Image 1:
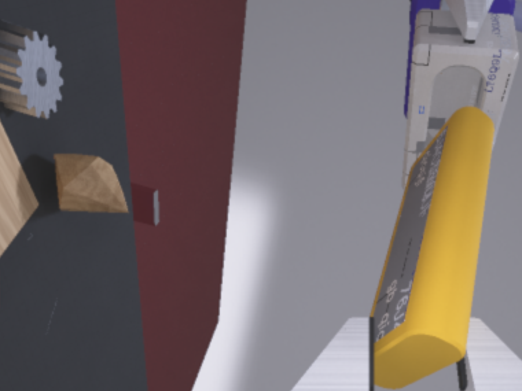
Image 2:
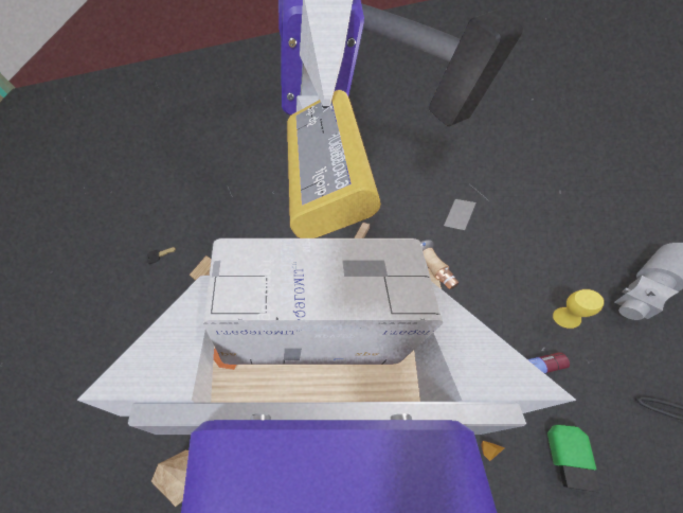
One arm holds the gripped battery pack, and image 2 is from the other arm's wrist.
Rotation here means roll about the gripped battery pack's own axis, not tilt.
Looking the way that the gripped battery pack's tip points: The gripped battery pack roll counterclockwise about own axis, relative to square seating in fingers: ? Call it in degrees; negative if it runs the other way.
-29
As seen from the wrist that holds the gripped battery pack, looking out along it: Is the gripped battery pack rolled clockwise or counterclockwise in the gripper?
Clockwise
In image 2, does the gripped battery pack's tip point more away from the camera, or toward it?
Toward
